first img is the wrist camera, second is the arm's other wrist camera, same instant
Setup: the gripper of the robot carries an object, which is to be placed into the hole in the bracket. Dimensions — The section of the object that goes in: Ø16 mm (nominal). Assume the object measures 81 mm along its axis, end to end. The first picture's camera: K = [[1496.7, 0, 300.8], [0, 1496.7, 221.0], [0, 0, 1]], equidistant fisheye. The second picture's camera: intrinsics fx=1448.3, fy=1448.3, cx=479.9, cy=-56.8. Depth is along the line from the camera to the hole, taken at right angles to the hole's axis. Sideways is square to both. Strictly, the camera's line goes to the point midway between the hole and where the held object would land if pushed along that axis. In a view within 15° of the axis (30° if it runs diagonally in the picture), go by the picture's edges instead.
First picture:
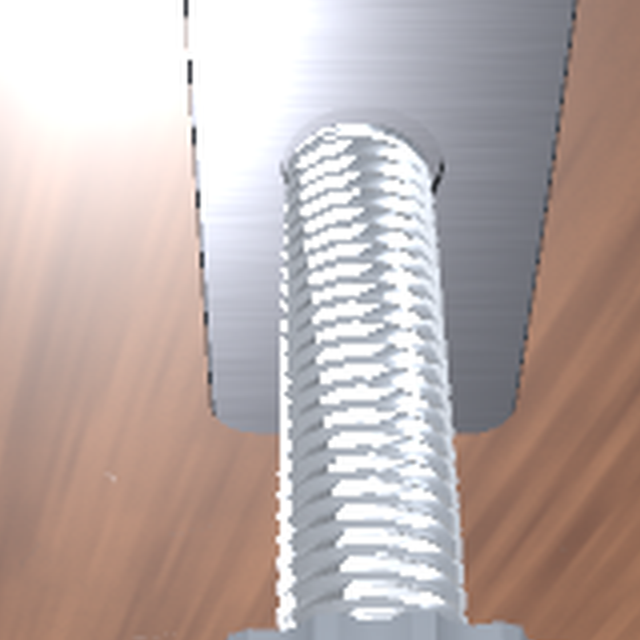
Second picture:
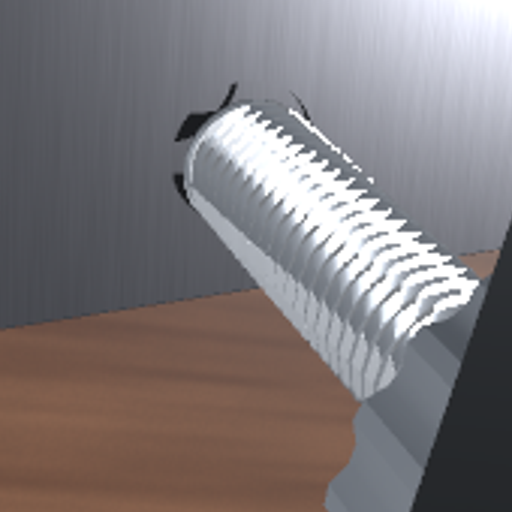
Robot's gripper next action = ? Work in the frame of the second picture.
It's lined up and straight, so push it straight in.
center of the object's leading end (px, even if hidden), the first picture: [357, 175]
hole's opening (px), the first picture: [362, 168]
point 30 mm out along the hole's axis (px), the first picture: [368, 379]
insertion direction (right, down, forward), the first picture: [0.01, -0.69, 0.72]
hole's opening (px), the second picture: [243, 151]
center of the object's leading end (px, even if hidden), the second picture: [246, 159]
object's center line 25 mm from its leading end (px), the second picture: [333, 249]
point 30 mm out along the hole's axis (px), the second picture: [350, 262]
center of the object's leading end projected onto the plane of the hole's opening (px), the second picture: [242, 156]
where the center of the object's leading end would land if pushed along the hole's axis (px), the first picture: [357, 167]
